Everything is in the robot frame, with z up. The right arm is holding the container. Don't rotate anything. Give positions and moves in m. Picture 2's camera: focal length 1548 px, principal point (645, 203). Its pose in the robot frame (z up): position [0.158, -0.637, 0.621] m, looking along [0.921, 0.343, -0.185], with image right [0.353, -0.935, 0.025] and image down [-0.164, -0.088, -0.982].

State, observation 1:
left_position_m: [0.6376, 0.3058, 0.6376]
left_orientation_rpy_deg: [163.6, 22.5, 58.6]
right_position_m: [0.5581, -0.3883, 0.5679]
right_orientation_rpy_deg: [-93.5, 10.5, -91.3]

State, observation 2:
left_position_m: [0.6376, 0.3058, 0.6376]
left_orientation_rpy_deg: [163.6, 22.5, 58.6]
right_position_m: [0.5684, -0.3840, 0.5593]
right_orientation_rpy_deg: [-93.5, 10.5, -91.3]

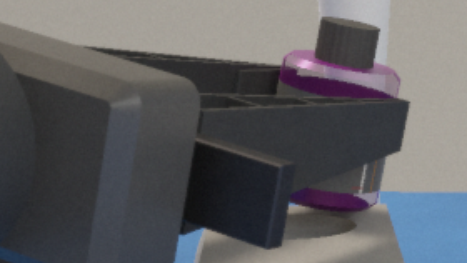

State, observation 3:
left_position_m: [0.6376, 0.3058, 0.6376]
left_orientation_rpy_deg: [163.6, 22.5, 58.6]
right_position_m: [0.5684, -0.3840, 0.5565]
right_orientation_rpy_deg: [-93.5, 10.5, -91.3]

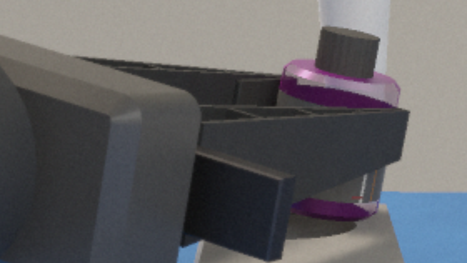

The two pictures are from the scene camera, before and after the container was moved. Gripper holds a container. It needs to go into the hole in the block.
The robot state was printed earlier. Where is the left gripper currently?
[0.6376, 0.3058, 0.6376]
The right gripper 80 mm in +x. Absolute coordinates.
[0.6484, -0.3840, 0.5565]
